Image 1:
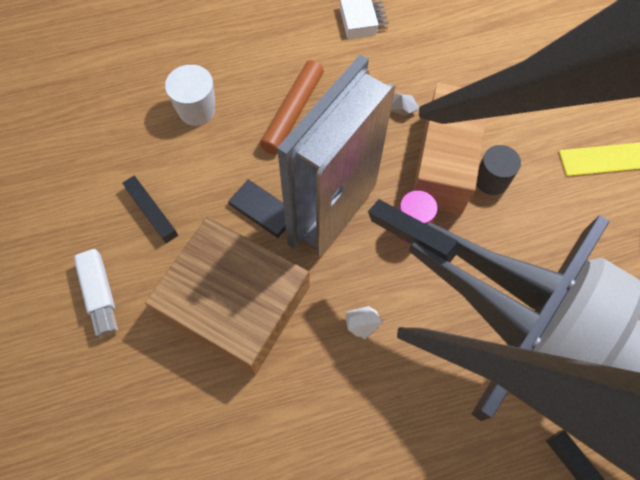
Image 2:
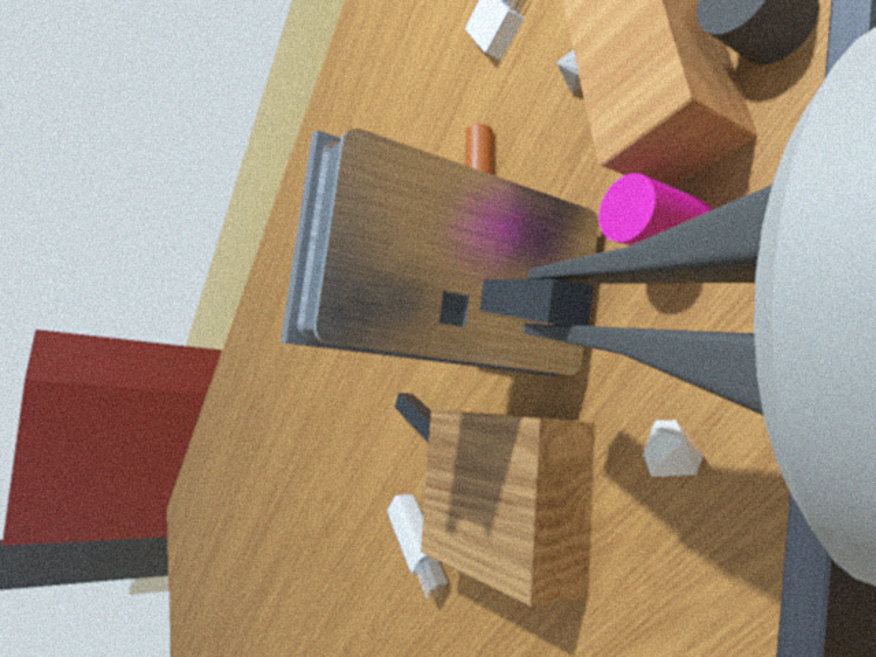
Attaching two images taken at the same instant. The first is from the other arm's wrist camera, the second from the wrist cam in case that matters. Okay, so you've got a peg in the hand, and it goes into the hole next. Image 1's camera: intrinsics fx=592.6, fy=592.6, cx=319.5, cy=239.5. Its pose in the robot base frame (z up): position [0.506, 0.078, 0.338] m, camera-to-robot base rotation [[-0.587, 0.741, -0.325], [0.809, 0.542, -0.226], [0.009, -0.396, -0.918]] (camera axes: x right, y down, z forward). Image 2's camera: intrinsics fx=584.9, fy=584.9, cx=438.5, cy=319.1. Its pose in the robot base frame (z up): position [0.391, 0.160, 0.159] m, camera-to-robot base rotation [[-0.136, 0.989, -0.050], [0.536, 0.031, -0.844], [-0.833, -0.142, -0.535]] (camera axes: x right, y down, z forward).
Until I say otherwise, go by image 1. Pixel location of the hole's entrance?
(337, 194)

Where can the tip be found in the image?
(375, 210)

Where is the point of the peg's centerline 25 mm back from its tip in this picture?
(412, 230)

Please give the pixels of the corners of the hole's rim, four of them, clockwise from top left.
(343, 182), (342, 192), (331, 206), (332, 197)

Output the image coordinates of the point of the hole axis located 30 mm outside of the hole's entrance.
(383, 223)

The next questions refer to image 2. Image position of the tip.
(496, 296)

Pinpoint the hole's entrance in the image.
(454, 309)

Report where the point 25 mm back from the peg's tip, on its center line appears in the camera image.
(527, 299)

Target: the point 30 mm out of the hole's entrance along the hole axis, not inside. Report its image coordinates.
(512, 310)

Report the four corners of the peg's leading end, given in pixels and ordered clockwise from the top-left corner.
(483, 278), (513, 283), (509, 314), (479, 310)

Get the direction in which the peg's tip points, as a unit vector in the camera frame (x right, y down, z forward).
[-0.22, -0.07, 0.97]

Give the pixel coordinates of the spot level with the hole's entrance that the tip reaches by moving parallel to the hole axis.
(456, 297)

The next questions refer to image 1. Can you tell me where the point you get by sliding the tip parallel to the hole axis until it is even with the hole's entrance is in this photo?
(341, 189)

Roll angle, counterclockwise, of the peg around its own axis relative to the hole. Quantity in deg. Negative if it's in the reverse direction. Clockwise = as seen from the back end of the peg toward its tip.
+2.4

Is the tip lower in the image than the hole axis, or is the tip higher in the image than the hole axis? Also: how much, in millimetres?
3.8 mm higher

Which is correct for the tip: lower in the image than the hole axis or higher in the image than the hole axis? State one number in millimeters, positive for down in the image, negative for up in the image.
-3.8

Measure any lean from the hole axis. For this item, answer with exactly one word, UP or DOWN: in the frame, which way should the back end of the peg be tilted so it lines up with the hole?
DOWN

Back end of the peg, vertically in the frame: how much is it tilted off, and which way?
3.2°, up

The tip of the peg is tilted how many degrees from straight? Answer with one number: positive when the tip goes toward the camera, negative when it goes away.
-19.3°

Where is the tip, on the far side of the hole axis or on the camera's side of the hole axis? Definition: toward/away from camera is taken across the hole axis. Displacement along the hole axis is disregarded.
Far side

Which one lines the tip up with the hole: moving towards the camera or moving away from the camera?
Towards

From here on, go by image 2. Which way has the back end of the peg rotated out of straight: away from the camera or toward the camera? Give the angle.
Toward the camera, 19.5°

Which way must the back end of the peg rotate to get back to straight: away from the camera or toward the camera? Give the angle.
Away from the camera, 19.5°

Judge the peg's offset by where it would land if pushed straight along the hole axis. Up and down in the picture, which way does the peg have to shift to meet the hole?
Down

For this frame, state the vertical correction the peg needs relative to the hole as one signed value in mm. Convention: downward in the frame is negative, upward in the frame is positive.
-4.1 mm
